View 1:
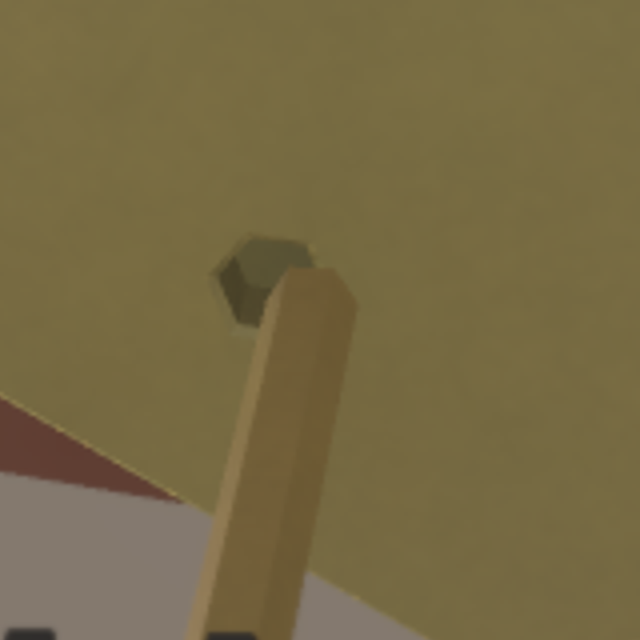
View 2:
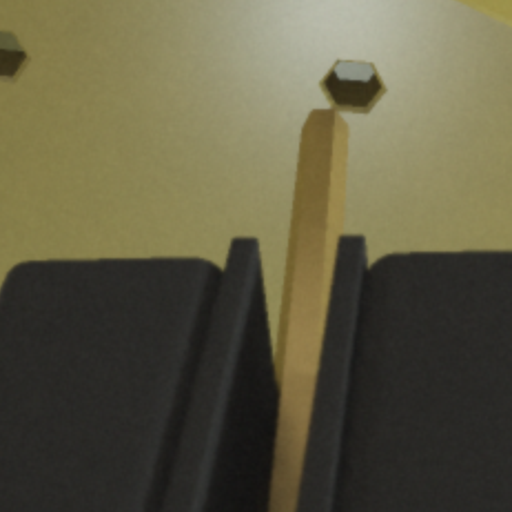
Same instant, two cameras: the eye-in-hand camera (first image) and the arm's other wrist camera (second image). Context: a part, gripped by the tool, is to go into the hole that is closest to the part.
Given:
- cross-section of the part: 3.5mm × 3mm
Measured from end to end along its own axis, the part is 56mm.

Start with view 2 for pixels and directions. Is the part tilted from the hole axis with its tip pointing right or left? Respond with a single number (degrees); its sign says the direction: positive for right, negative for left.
-1
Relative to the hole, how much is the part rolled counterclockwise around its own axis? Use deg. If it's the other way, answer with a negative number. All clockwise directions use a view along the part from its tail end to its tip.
9
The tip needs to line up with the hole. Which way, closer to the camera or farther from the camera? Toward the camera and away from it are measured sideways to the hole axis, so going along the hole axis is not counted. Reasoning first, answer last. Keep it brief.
View 2: tip at (325, 126), hole at (352, 87)
View 1: tip at (313, 298), hole at (270, 289)
Let g be the gap along the axis, d the offset away from view 2's camera, and s the offset to the right in view 2
s ≈ -1.7 mm
In view 2 it looks 3.0 mm out along the axis: 0.52 g + 0.86 d + 0.01 s = 3.0
In view 1 it looks 0.0 mm out along the axis: 0.42 g - 0.91 d + 0.05 s = 0.0
Solving: g = 3.4 mm, d = 1.5 mm
Final answer: closer
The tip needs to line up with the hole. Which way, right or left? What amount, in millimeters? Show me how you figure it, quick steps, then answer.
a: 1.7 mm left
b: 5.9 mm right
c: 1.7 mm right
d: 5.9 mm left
Tip at (325, 126), hole at (352, 87)
Gap along the axis ≈ 3.4 mm
Pushed straight in, it lands at (327, 102)
Its miss has a component of 23.2 px left
Scale that way ≈ 13.53 px/mm
Offset = 23.2 / 13.53 = 1.7 mm
Final answer: c
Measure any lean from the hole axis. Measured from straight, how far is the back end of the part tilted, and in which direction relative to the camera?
8°, toward the camera
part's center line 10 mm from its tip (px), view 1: (280, 450)
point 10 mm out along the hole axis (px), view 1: (244, 403)
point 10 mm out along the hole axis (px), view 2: (346, 162)
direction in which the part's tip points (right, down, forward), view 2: [0.02, -0.42, 0.91]
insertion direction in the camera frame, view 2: [0.04, -0.54, 0.84]
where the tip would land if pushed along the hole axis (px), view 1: (320, 262)
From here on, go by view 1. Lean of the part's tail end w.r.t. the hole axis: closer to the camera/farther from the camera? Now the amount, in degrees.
8° farther
